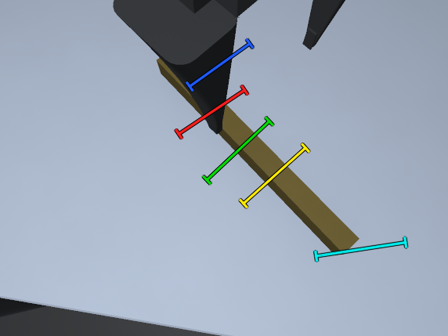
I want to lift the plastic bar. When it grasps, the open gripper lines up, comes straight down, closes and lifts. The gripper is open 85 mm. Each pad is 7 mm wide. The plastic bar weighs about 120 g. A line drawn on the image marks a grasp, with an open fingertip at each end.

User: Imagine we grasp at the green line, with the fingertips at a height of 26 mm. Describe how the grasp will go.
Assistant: The fingers miss it, and close on air.
